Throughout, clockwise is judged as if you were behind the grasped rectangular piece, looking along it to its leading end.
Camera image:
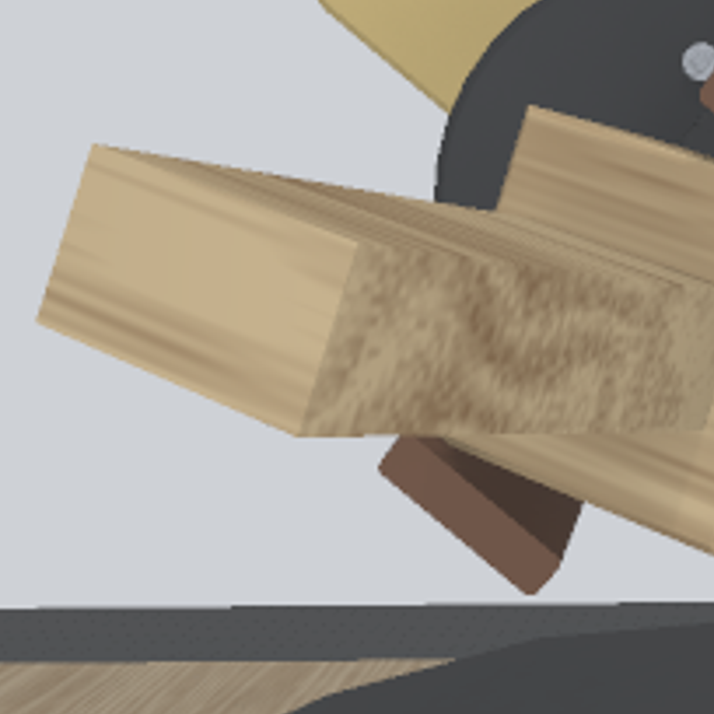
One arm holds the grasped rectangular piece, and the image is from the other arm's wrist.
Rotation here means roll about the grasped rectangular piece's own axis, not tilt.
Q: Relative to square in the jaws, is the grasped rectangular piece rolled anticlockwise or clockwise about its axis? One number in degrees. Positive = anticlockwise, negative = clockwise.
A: -25
